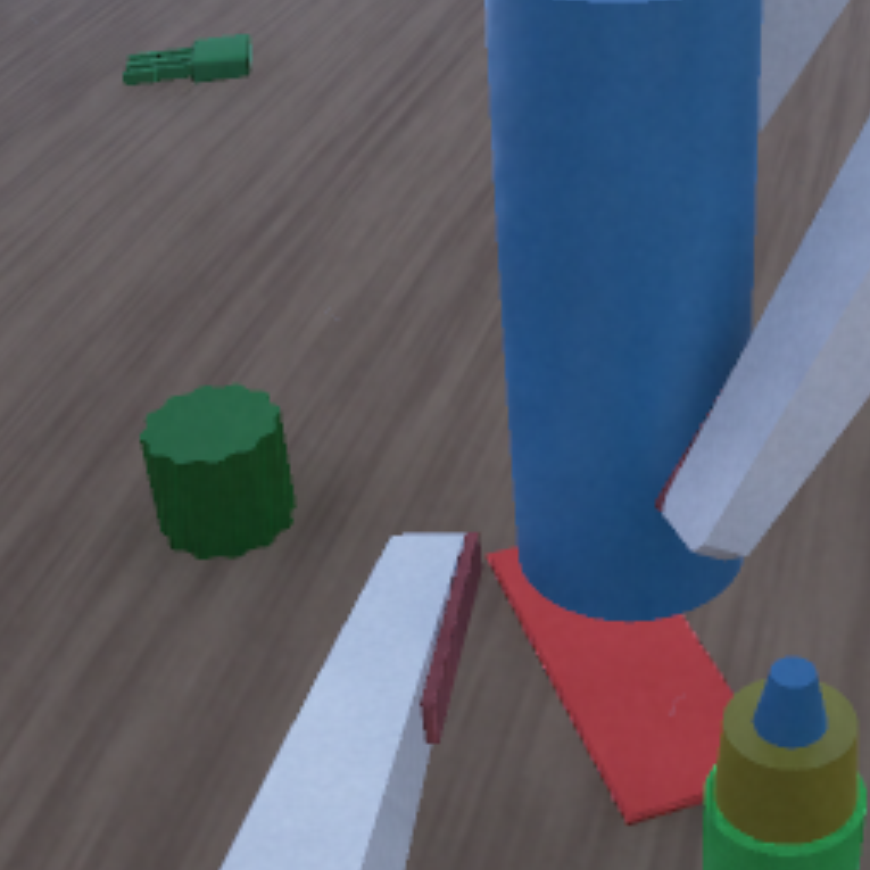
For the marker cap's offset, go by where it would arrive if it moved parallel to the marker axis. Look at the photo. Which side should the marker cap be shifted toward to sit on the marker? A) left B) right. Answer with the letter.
B
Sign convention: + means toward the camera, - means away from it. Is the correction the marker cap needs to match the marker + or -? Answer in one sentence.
The correction is -.
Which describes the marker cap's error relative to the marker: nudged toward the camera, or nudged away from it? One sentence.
It's nudged toward the camera.
